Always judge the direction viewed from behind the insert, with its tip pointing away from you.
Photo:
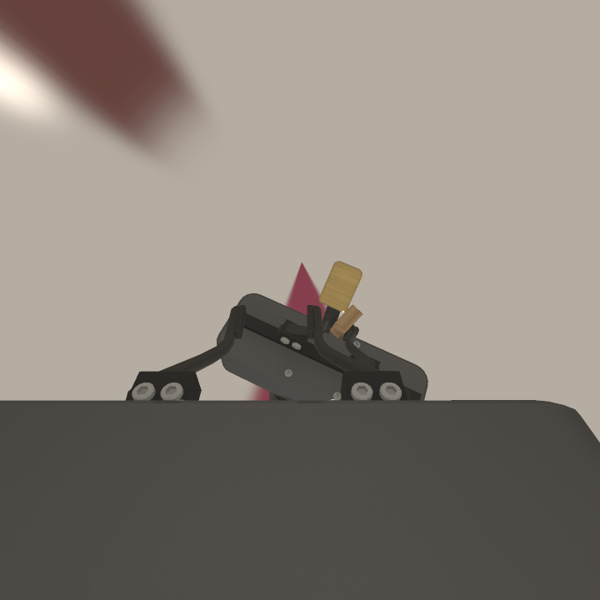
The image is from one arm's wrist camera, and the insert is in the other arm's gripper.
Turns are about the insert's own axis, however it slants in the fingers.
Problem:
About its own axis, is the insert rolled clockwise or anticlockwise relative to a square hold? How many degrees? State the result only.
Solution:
Anticlockwise, 19°
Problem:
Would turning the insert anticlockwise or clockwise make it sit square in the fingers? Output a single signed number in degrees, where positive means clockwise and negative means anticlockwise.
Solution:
19
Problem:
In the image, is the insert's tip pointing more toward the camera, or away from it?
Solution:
Toward
